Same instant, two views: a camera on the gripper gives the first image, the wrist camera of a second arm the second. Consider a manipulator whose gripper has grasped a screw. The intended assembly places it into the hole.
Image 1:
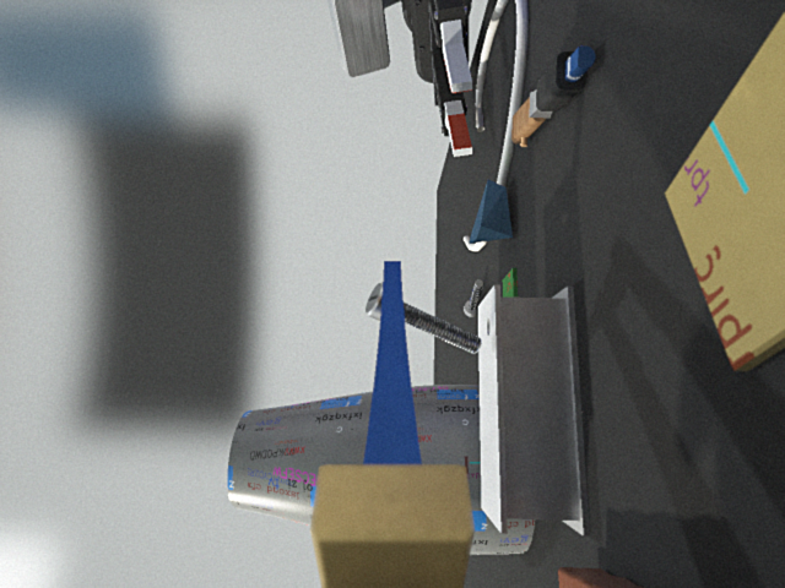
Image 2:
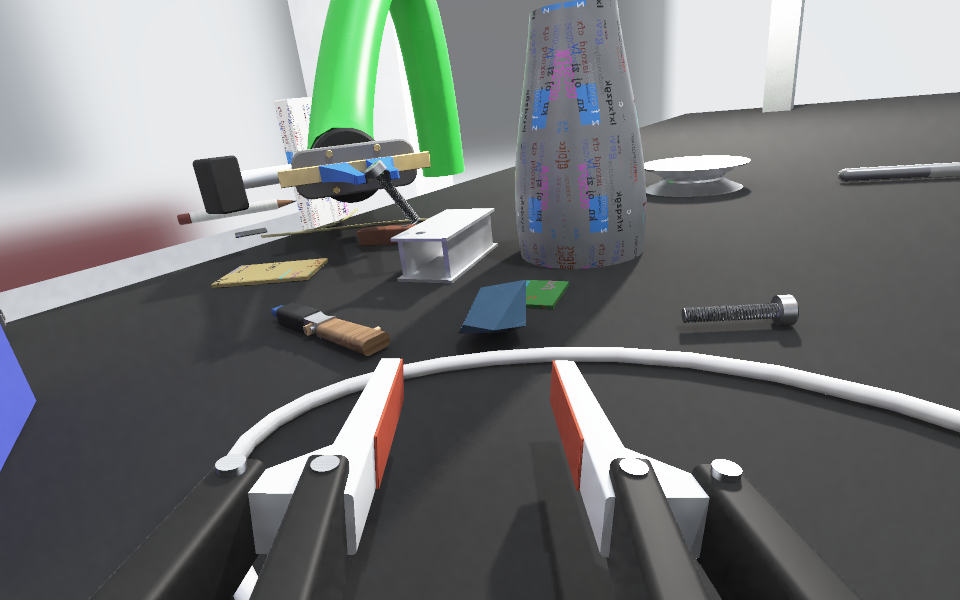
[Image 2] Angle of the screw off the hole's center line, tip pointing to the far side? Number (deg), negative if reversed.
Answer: 5
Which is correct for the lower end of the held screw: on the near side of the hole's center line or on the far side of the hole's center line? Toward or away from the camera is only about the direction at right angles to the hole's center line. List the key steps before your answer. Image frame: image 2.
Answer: Image 2: tip at (416, 221), hole at (420, 232)
Image 1: tip at (476, 345), hole at (488, 326)
Let g be the gap along the axis, d the offset away from image 2's camera, and s the offset to the right in image 2
s ≈ -1.5 mm
In image 2 it looks 6.9 mm out along the axis: 0.98 g + 0.22 d = 6.9
In image 1 it looks 6.4 mm across the axis (down is positive): 0.77 d + 0.64 s = 6.4
Solving: g = 4.9 mm, d = 9.6 mm
Final answer: Far side
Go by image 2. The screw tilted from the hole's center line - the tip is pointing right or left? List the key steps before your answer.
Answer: Tip at (416, 221)
30 mm back along its center line: (382, 178)
If it were straight, that would be at (408, 167)
The difference has a component of 27.2 px left
At about 1.83 px/mm, that's 27.2 / 1.83 = 14.9 mm
Its tail end leans asin(14.9 / 30) = 30° that way, so its tip points right
Final answer: Right
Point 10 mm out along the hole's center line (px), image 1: (459, 326)
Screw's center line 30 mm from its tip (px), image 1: (398, 309)
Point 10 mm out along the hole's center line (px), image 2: (417, 215)
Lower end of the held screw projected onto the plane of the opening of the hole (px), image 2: (417, 229)
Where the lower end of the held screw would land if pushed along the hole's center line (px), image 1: (492, 346)
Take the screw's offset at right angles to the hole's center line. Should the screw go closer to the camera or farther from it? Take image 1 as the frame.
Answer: Farther
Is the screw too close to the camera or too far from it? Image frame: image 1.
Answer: Too close
